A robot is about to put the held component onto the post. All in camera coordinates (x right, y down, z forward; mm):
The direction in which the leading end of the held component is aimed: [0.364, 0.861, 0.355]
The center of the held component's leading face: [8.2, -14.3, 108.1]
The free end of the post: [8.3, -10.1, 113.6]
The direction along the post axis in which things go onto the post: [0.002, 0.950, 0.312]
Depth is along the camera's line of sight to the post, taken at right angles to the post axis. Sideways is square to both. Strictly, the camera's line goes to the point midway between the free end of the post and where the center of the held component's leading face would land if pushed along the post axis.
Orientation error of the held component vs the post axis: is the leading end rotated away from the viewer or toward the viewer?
away
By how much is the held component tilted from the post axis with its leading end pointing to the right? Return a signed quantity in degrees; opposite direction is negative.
21
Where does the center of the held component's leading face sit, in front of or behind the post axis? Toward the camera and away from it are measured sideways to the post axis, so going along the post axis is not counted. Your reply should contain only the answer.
in front
